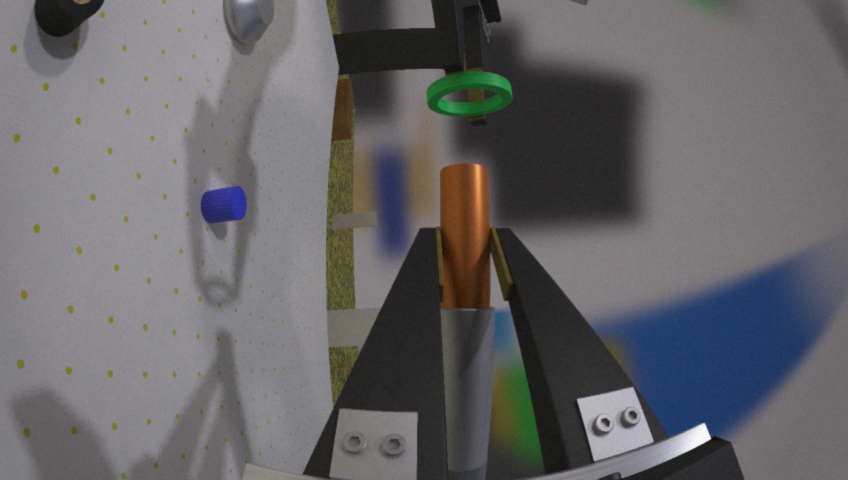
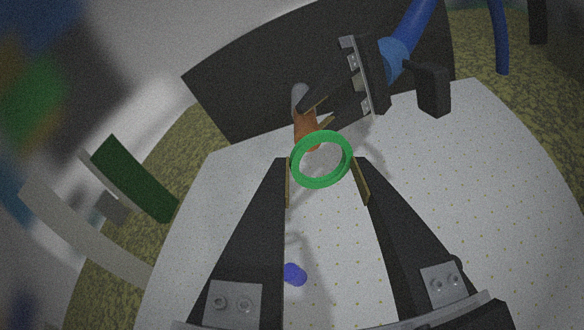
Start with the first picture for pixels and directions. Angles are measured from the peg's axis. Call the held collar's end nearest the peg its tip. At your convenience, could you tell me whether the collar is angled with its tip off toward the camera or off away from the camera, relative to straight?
Away
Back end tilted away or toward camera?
toward
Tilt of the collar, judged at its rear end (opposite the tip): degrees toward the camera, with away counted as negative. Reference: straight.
11.9°
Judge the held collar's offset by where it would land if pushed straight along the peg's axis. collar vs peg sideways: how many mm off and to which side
4 mm, right
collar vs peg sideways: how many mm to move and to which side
4 mm, left
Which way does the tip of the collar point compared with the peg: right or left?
Right
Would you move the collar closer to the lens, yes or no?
No
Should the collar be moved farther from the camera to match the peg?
Yes
